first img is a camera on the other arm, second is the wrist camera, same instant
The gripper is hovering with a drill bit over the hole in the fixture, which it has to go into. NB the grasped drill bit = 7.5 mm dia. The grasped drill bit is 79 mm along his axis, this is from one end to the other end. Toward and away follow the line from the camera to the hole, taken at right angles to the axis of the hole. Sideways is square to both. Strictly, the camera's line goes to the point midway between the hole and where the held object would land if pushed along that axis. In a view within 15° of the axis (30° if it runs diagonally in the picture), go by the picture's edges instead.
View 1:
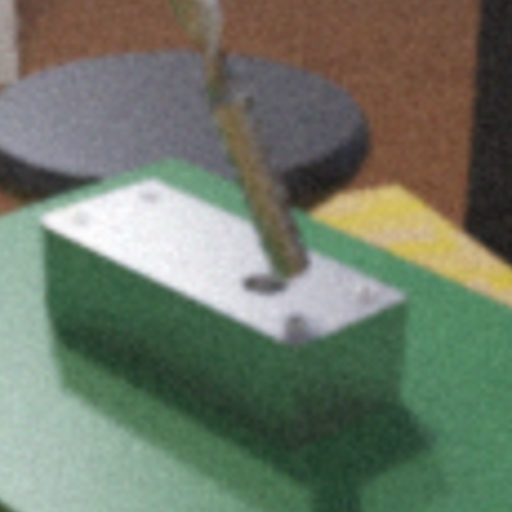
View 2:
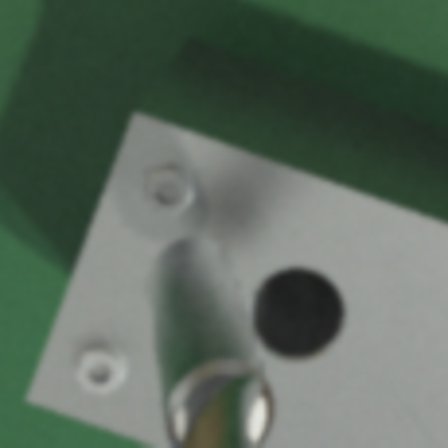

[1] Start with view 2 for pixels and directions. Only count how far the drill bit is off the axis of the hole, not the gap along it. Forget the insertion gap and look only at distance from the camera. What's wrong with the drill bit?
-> Too close to the camera.

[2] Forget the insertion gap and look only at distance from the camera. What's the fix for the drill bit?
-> Move it away from the camera.

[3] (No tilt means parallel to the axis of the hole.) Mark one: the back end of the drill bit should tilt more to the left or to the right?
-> left

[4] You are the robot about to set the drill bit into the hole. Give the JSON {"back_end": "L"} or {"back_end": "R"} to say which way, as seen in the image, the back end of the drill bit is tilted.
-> {"back_end": "R"}

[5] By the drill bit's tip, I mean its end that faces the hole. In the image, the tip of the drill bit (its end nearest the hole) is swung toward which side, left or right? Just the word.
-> left

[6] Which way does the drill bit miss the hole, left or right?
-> left

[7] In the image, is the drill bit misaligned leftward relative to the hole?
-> Yes

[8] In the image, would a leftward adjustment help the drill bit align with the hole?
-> No

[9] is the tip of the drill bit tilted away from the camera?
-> yes

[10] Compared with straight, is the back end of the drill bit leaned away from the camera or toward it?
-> Toward the camera

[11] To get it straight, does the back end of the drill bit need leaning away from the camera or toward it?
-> Away from the camera
